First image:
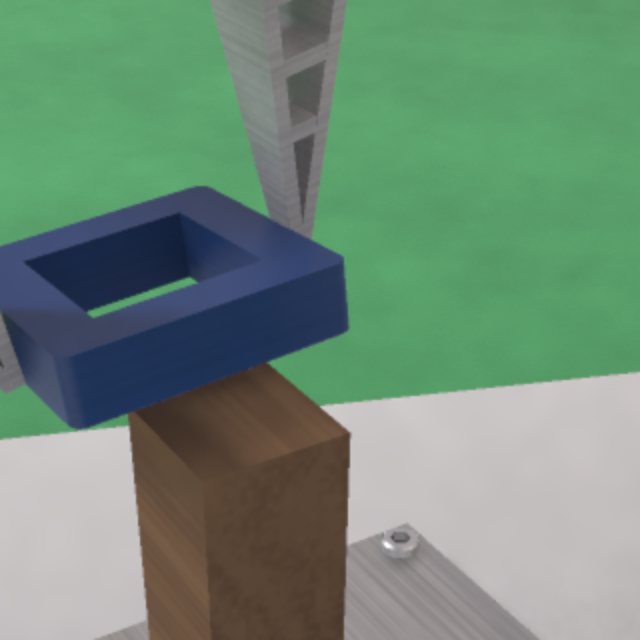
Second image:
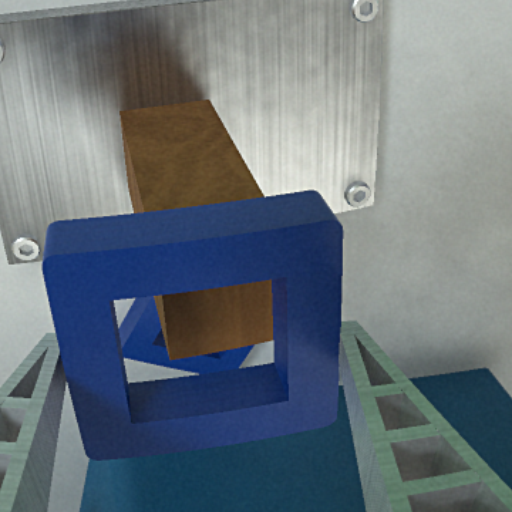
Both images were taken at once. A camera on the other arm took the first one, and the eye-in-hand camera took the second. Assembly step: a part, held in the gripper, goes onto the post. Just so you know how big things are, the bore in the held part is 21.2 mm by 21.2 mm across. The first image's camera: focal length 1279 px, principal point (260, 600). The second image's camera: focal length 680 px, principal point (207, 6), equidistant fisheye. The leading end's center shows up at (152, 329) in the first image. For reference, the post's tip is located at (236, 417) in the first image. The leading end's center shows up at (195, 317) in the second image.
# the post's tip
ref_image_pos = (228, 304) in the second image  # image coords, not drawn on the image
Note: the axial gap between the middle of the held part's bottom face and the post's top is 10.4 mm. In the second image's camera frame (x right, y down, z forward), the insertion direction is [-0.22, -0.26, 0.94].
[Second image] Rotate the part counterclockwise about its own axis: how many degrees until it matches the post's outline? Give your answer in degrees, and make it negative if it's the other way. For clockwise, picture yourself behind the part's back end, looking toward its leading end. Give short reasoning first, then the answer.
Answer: Across its leading end, its midline runs from (66, 331) to (321, 297)
Matched to the post, that would run from (66, 331) to (321, 297)
So it's rolled about 0°
So: 0
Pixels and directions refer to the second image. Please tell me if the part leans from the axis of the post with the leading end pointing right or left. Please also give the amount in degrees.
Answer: Right, 3°
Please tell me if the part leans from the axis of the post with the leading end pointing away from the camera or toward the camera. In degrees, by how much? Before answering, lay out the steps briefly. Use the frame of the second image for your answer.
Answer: Leading end at (195, 317)
10 mm back along its center line: (206, 363)
If it were straight, that would be at (212, 368)
The difference has a component of 5.4 px toward the camera
At about 5.29 px/mm, that's 5.4 / 5.29 = 1.0 mm
Its back end leans asin(1.0 / 10) = 6° that way, so its leading end points away from the camera
So: Away, 6°
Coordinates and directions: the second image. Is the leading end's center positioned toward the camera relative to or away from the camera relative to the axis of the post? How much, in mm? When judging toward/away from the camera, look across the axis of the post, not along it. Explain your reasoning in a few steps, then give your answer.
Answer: The second image: leading end at (195, 317), post at (228, 304)
The first image: leading end at (152, 329), post at (236, 417)
Let g be the gap along the axis, d the offset away from the second image's camera, and s the offset to the right in the second image
s ≈ -5.1 mm
In the second image it looks 0.2 mm out along the axis: 0.68 g + 0.73 d + 0.03 s = 0.2
In the first image it looks 10.8 mm out along the axis: 0.85 g - 0.4 d + 0.33 s = 10.8
Solving: g = 10.4 mm, d = -9.2 mm
So: Toward, 9.2 mm
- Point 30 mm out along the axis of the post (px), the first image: (228, 178)
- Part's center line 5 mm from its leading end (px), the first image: (144, 290)
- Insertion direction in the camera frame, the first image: [0.02, 0.77, 0.64]
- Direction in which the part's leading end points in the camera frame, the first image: [0.12, 0.79, 0.60]
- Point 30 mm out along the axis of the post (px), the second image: (287, 450)
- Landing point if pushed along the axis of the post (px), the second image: (181, 273)
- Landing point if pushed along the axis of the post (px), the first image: (157, 403)
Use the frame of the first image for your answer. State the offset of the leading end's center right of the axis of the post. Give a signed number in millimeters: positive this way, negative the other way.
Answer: -9.7
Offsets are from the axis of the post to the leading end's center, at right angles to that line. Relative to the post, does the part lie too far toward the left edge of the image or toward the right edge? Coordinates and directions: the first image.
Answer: It lies too far toward the left edge.
